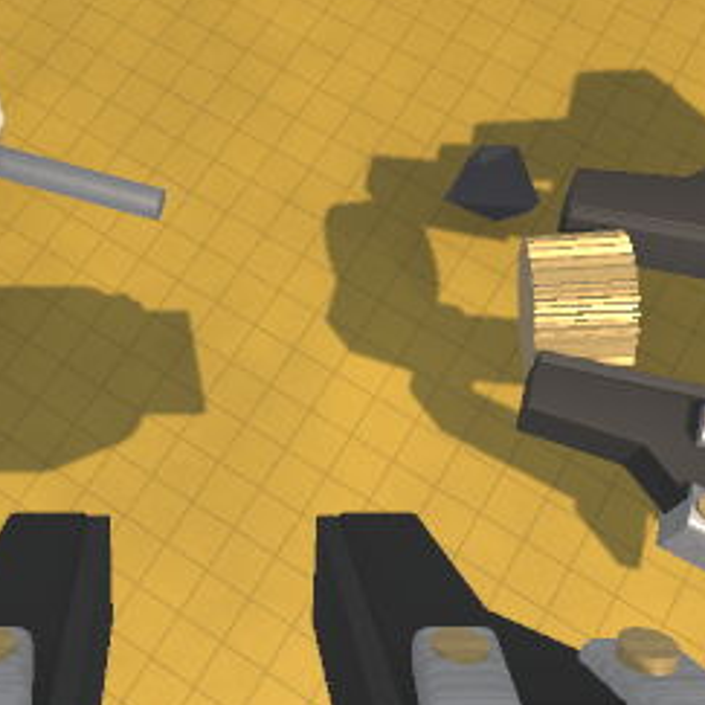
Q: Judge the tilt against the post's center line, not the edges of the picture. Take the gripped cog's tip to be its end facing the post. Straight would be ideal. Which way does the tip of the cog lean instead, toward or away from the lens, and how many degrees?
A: Away from the lens, 4°

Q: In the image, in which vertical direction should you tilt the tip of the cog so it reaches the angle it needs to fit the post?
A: Up

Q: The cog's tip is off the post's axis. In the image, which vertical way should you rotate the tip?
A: Up
